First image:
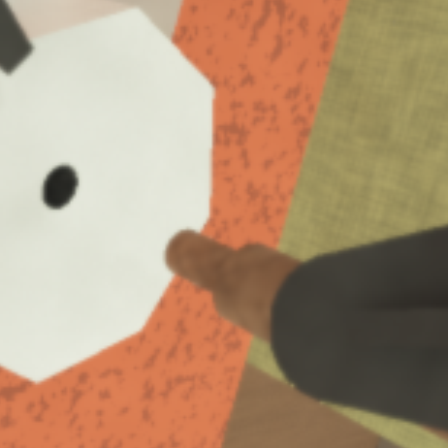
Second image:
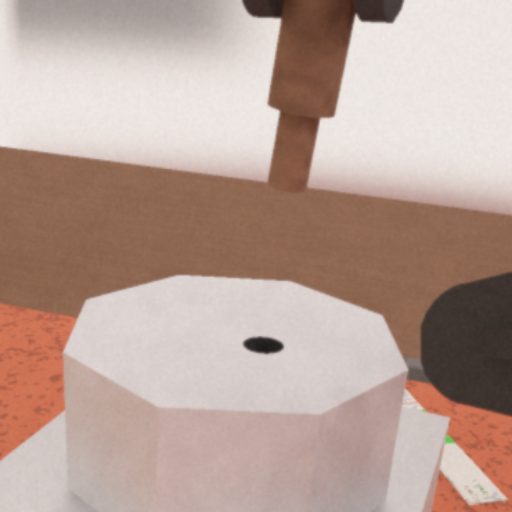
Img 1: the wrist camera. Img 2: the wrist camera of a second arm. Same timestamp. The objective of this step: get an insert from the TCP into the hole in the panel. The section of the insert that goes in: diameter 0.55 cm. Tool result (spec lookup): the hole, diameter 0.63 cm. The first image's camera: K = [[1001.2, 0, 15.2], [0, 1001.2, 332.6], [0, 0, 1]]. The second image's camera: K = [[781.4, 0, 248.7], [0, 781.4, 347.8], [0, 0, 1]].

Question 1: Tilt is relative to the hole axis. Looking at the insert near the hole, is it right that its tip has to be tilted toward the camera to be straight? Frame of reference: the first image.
Yes
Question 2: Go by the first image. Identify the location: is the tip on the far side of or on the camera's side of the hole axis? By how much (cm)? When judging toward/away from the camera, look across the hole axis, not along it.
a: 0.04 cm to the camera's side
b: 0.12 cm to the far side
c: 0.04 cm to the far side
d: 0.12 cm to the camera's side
d
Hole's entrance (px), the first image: (60, 187)
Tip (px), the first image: (181, 250)
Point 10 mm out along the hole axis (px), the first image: (109, 210)
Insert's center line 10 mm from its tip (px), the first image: (241, 280)
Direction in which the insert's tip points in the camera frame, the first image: [-0.52, -0.38, 0.76]
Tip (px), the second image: (286, 186)
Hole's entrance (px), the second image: (263, 345)
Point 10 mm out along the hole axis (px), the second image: (268, 282)
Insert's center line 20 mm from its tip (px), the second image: (314, 34)
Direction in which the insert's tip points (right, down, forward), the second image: [-0.16, 0.88, 0.45]
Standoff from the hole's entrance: 2.43 cm
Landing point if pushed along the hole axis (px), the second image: (272, 345)
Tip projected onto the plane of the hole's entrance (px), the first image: (52, 189)
